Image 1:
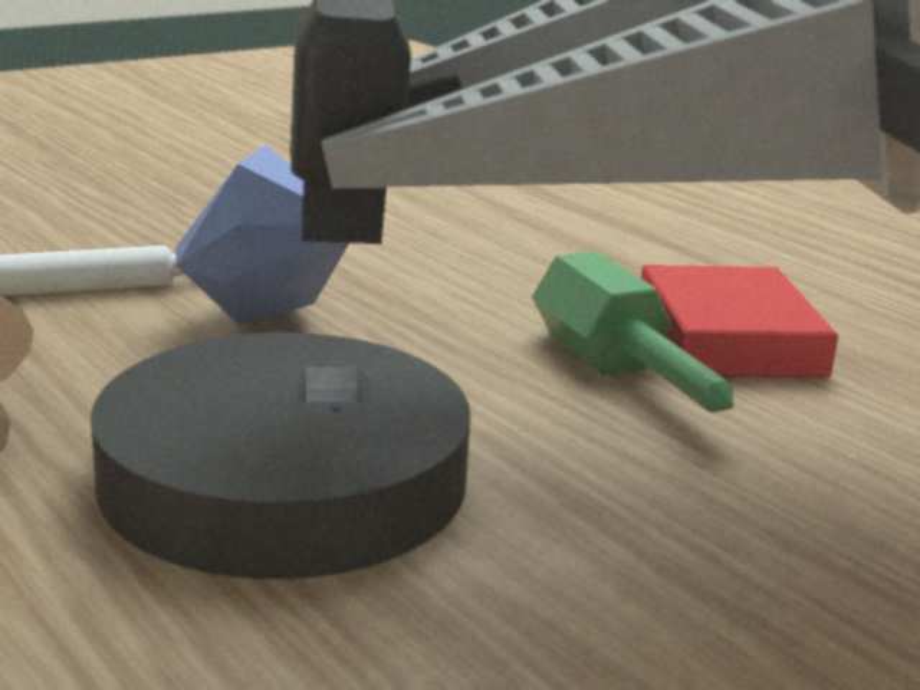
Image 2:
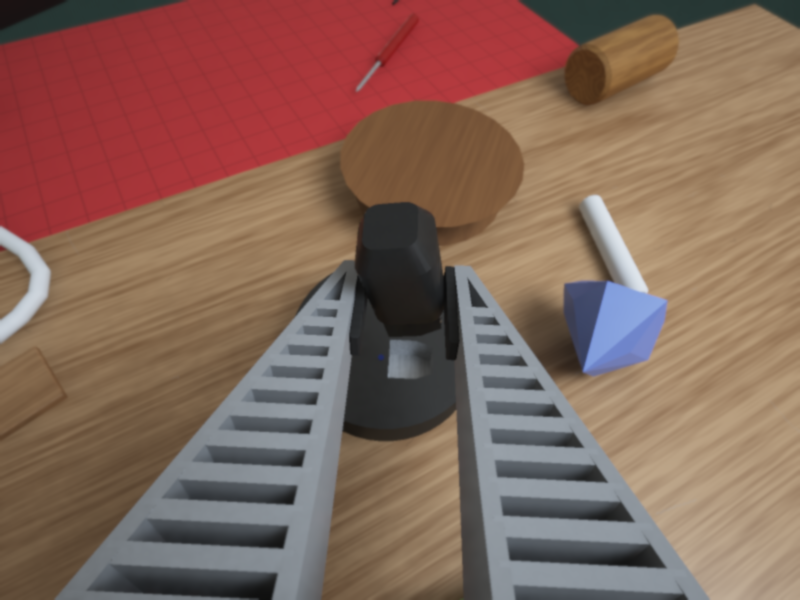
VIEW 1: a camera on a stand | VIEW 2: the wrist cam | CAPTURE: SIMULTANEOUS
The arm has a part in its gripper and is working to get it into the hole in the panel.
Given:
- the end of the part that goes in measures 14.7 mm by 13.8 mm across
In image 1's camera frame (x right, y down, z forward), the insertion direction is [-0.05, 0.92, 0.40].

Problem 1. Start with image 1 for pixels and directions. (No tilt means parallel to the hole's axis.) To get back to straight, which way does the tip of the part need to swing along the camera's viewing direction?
Toward the camera
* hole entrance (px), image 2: (411,359)
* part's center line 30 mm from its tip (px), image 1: (351,63)
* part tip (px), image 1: (340,223)
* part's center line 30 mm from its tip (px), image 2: (398,252)
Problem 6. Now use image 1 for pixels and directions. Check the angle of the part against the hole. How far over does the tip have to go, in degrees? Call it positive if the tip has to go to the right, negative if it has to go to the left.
+2.5°
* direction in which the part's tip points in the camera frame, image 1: [-0.11, 0.82, 0.55]
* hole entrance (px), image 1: (333,384)
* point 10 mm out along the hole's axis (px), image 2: (412,346)
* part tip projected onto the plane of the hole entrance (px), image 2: (410,361)
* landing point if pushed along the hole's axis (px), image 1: (337,384)
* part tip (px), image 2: (415,314)
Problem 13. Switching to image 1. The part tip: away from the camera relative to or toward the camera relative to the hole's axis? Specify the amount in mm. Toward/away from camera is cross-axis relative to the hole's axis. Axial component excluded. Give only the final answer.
0.0 mm
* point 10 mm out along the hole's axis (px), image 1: (334,335)
